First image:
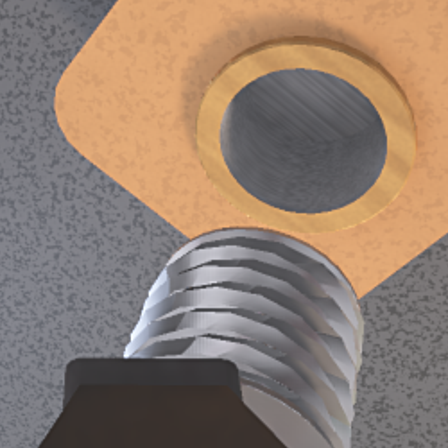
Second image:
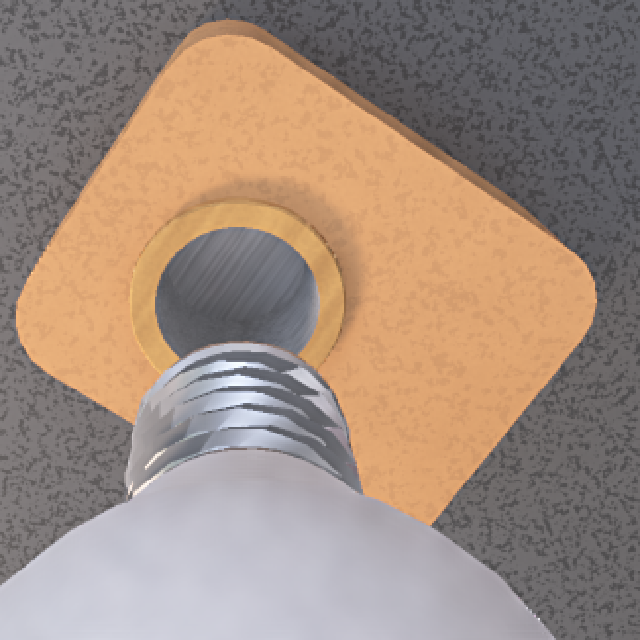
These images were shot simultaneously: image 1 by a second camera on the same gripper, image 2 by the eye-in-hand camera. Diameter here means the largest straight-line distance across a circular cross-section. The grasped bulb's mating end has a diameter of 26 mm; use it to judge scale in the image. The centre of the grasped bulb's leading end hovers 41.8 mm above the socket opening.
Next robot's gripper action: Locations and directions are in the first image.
It's lined up and straight, so guide it straight in.

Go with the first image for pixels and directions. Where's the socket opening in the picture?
(300, 144)

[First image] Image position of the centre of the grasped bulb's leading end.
(257, 307)

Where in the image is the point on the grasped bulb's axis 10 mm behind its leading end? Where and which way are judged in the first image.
(242, 363)

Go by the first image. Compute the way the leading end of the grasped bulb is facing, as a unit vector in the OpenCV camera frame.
[0.30, -0.49, 0.82]

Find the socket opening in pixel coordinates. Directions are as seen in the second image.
(237, 305)

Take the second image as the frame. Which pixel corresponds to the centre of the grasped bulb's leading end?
(240, 434)

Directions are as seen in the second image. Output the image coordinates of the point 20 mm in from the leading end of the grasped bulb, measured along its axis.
(244, 534)

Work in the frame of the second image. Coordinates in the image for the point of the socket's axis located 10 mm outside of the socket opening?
(238, 329)

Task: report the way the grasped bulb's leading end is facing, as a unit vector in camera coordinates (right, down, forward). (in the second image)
[-0.01, -0.23, 0.97]

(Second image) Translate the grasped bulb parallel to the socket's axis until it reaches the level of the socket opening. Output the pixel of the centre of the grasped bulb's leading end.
(236, 305)

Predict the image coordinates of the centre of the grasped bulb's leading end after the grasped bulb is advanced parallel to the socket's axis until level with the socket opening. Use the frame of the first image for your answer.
(300, 144)
